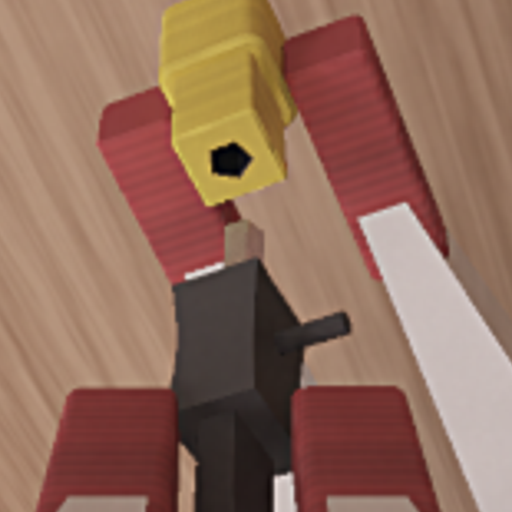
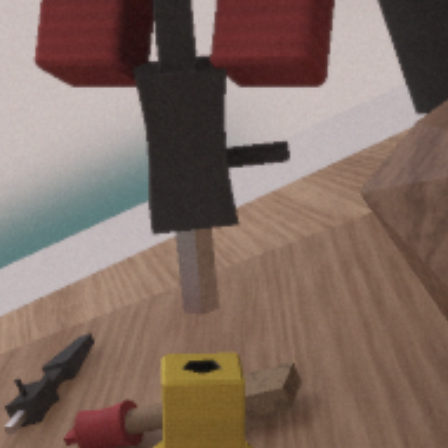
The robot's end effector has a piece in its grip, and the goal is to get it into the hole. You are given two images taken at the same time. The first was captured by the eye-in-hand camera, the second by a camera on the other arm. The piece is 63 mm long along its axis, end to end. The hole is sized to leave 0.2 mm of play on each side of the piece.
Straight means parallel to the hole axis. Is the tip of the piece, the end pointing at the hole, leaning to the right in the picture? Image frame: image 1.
Yes
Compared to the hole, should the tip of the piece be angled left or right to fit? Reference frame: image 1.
Left.
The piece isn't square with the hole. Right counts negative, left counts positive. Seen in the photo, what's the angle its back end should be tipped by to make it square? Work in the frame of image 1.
-2.7°
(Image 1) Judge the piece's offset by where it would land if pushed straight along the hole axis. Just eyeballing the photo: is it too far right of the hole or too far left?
It's too far right.
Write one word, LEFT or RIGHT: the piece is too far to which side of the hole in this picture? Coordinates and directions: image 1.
RIGHT
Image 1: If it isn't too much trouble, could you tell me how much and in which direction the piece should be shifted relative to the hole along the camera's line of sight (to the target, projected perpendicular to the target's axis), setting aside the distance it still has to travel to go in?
2.9 mm toward the camera
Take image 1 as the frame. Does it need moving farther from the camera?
No.
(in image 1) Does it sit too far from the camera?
Yes.
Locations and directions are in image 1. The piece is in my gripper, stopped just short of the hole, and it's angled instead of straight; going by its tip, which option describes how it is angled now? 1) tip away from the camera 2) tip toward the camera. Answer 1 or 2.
2
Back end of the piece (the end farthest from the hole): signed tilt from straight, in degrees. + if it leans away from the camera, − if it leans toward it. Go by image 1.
5.2°
